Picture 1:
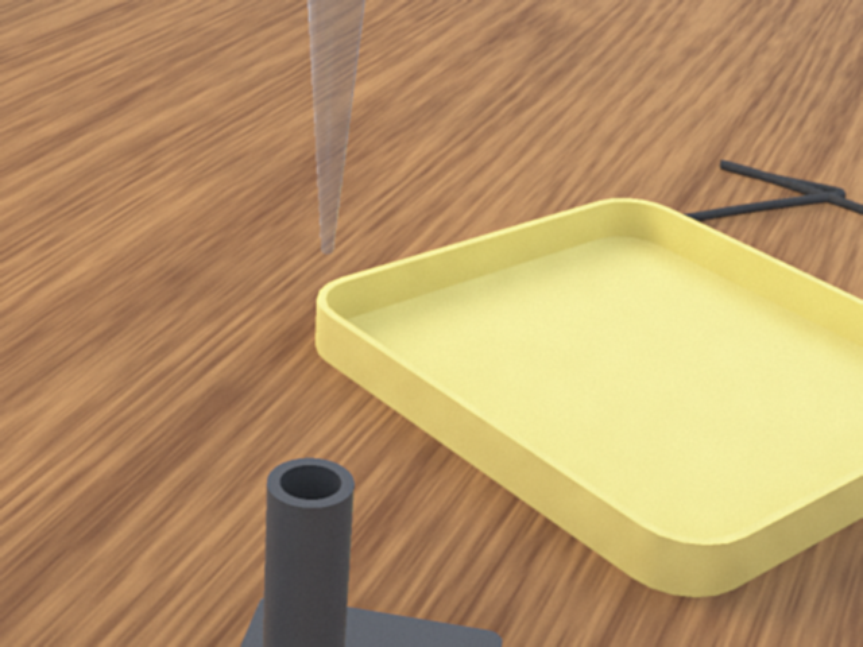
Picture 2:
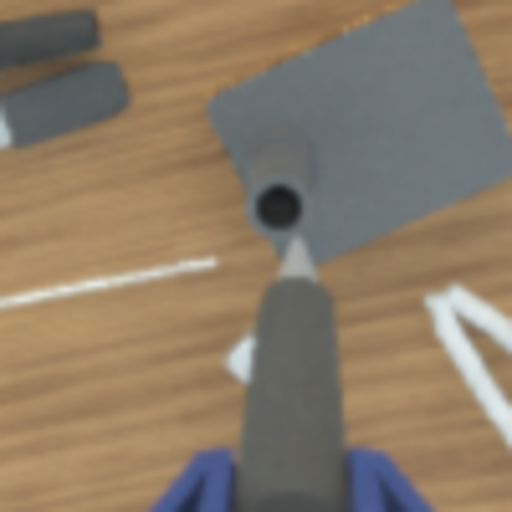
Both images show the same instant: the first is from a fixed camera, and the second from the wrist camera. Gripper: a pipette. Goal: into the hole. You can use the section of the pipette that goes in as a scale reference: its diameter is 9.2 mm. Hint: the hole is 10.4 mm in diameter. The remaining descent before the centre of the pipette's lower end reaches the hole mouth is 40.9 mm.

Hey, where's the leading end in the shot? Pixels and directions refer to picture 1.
(327, 251)
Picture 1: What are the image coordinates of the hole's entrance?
(310, 482)
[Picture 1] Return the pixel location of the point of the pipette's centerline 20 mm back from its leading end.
(331, 131)
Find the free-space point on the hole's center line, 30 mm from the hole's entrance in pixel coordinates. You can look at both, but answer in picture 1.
(317, 324)
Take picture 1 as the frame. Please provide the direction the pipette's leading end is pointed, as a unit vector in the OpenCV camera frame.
[-0.07, 0.87, 0.48]
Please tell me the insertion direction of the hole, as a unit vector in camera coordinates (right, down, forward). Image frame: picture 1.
[-0.07, 0.88, 0.47]
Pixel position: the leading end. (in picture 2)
(297, 241)
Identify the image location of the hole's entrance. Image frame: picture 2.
(279, 207)
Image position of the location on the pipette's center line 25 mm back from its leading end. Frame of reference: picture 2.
(296, 275)
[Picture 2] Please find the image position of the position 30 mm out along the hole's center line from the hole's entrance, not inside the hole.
(277, 237)
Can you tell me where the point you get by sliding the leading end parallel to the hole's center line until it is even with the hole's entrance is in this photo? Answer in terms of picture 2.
(296, 200)
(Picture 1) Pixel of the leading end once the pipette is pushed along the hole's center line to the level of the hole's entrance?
(317, 469)
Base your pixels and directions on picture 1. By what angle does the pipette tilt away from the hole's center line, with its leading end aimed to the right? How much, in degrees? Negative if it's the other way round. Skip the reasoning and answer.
0
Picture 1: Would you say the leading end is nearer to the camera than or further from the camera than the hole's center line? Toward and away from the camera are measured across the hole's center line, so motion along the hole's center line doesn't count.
further
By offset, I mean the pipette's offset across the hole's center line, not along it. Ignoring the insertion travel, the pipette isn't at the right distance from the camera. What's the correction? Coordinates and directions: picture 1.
Bring it closer to the camera.
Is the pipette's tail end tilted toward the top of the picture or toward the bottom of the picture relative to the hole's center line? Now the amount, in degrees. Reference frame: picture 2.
0°
